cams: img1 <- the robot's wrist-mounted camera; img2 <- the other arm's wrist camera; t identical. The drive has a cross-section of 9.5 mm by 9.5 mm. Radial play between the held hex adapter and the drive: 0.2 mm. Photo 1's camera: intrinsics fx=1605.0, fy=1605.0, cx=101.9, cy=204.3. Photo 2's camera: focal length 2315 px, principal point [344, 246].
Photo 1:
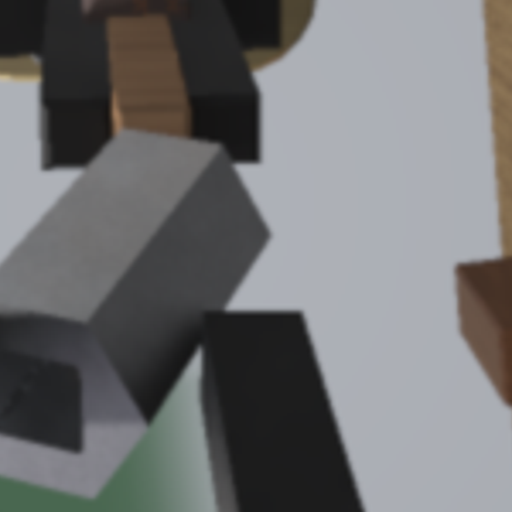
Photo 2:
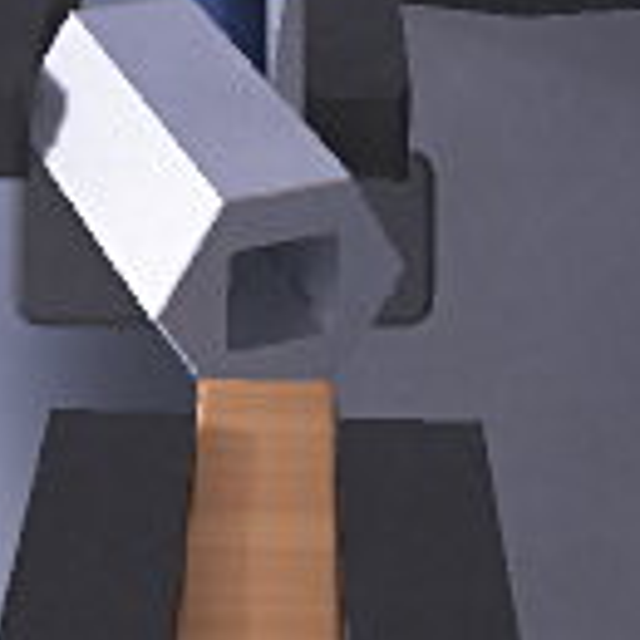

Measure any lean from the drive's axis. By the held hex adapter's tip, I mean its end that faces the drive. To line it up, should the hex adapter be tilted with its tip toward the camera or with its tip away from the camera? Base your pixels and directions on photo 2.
Tilt it 11° with its tip toward the camera.
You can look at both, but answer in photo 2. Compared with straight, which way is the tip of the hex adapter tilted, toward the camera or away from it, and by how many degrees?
Away from the camera, 11°
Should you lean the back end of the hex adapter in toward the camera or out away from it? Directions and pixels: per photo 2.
away
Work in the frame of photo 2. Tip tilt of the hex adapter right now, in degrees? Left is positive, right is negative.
-24°
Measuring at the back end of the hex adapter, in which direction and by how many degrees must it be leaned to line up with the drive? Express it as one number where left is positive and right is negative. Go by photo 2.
-24°
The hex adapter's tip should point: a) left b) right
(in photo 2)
a
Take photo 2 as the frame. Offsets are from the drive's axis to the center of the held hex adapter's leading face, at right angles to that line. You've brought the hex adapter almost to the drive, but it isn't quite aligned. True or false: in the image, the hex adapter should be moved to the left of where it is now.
True
